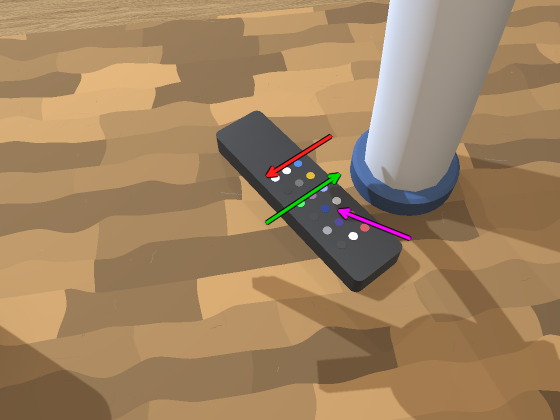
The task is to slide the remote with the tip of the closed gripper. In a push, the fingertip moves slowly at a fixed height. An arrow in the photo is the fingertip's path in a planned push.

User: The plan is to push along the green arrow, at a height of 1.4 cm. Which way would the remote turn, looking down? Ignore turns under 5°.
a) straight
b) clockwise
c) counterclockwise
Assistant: c
